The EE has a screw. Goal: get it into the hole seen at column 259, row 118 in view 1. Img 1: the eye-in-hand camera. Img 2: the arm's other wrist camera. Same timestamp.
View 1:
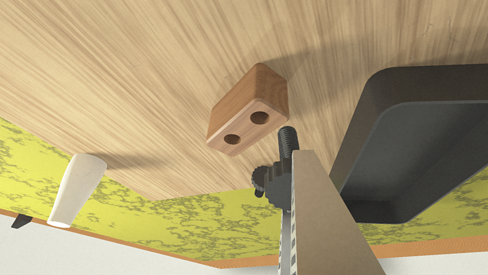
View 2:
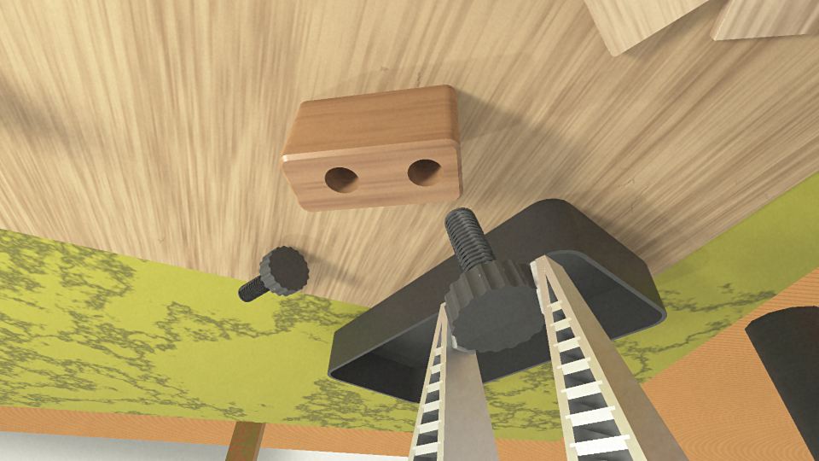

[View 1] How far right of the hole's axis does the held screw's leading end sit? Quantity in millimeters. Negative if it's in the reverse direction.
17.3
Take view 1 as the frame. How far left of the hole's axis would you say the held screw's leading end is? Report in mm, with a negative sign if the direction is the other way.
-17.3
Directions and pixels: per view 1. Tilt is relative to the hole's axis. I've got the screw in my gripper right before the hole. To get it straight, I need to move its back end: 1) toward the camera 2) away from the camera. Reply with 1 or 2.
2
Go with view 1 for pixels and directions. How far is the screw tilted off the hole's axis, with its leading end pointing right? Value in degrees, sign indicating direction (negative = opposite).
-2
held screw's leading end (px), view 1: [287, 133]
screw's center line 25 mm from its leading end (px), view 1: [290, 160]
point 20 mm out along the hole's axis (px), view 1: [259, 142]
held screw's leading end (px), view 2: [459, 219]
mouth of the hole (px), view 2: [425, 173]
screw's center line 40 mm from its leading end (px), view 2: [493, 300]
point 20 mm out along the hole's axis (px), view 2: [424, 212]
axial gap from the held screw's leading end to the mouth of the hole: 12.5 mm
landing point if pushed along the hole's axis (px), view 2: [458, 196]
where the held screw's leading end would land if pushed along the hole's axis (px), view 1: [286, 118]
